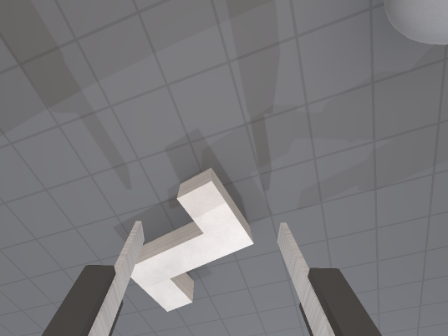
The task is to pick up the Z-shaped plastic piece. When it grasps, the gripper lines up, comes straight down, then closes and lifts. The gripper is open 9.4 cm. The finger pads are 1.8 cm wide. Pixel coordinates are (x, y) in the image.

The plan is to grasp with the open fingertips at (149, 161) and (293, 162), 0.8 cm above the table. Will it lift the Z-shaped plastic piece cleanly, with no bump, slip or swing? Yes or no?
No
